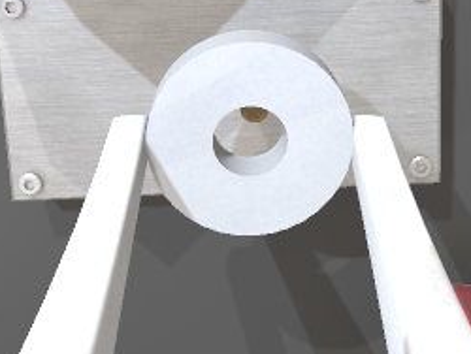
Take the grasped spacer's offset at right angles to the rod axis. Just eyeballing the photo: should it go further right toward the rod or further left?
It should go further right.

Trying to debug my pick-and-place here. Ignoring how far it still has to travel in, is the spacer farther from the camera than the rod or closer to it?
Closer

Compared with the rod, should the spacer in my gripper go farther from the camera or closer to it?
It should go farther from the camera.

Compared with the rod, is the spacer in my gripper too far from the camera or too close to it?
It's too close to the camera.
